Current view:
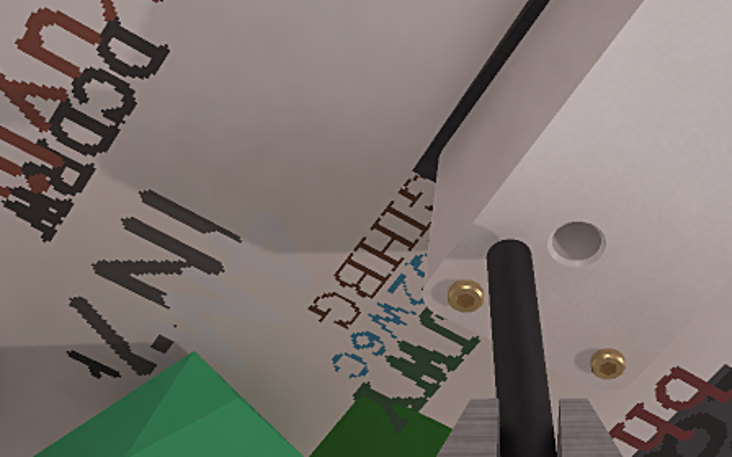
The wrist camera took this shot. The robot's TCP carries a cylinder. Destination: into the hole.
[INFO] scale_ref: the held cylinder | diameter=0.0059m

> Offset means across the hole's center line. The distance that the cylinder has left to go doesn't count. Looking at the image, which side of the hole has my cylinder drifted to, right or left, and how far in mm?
Left, 9.0 mm

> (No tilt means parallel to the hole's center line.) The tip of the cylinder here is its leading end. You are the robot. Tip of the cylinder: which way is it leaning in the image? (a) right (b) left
b

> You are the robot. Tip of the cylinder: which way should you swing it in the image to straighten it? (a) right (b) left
a
